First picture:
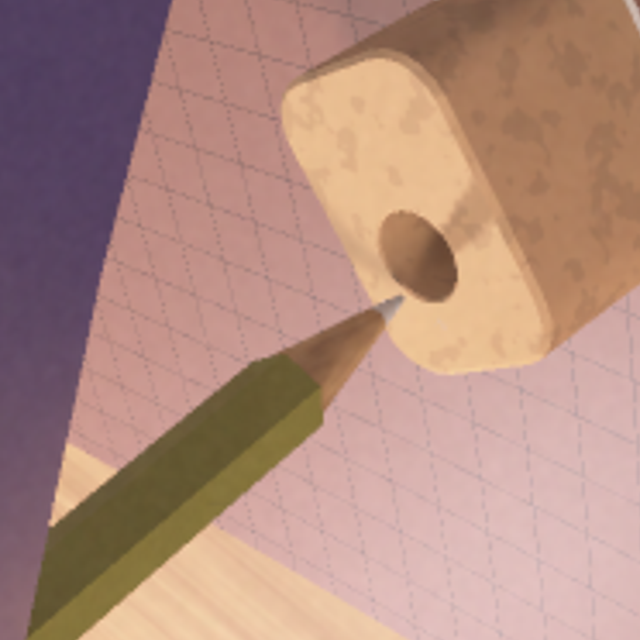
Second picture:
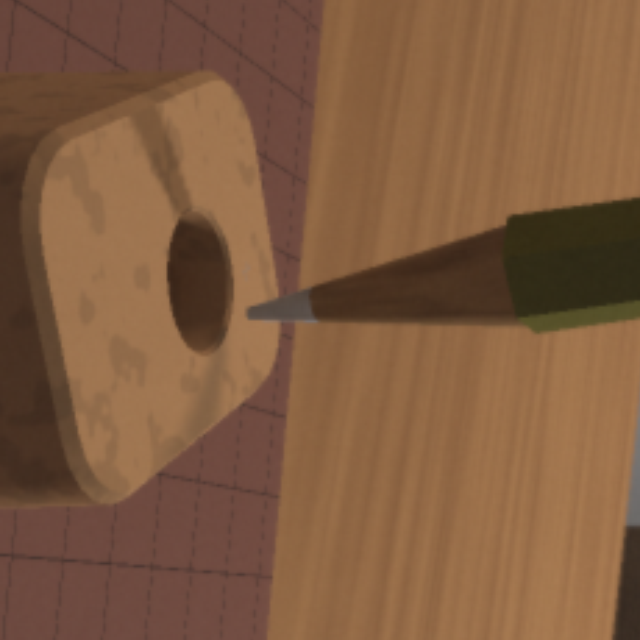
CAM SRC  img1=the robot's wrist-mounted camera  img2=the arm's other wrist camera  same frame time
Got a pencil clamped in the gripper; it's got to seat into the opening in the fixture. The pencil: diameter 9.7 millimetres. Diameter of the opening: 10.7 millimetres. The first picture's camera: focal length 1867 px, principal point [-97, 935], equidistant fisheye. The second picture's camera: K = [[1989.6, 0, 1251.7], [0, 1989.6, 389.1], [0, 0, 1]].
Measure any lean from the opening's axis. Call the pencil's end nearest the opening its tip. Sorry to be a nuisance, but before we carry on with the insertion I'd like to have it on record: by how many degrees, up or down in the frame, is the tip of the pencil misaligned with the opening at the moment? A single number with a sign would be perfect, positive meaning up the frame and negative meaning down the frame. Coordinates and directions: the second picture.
-7°

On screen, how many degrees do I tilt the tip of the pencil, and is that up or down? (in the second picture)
7°, up

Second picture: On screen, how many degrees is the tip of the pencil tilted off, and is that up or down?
7°, down

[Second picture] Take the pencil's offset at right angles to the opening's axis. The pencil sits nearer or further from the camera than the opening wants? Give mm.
Further, 5 mm.

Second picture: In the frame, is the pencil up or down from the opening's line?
It's down from the line in the frame.

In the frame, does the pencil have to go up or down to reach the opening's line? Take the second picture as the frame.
It has to go up in the frame.

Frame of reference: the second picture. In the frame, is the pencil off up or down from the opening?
down
